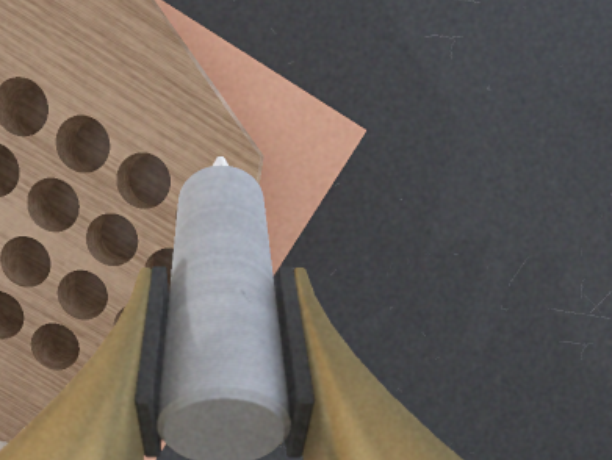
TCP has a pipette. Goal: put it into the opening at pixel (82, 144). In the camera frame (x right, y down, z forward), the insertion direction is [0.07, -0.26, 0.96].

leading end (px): (220, 160)
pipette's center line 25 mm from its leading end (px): (221, 216)
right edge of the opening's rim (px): (110, 144)
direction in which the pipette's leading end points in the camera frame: [0.00, -0.70, 0.72]
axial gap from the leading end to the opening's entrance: 45.1 mm
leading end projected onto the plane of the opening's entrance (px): (228, 162)

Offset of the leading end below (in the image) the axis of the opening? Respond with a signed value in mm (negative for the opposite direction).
5.8

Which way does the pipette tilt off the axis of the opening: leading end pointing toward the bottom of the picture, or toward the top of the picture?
up

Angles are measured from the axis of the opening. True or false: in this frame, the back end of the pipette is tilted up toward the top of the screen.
False

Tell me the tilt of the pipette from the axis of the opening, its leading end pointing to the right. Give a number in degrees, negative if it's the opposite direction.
-4

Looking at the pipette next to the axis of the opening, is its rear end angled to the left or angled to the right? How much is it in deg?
right, 4°

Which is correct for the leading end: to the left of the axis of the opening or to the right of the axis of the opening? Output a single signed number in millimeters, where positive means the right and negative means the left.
50.0

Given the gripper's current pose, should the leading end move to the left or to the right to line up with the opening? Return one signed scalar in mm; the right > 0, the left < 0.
-50.0
